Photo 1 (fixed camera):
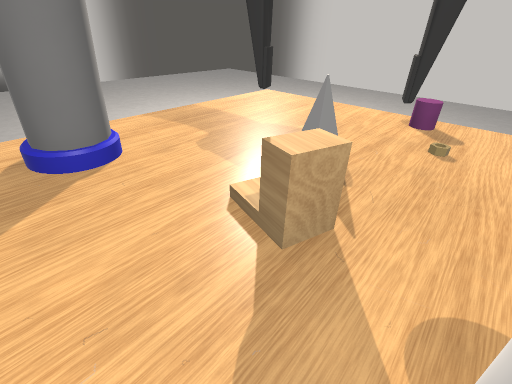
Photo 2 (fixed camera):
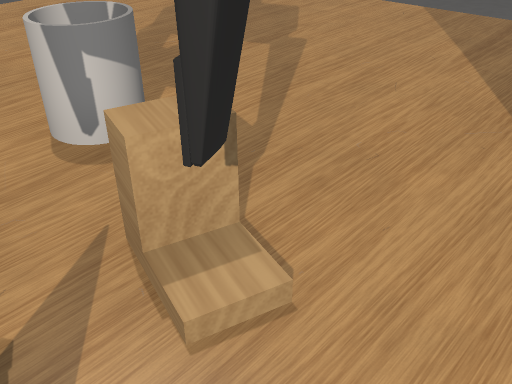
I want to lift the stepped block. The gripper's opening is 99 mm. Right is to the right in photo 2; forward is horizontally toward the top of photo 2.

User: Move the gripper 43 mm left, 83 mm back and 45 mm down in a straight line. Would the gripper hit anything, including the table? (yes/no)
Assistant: no
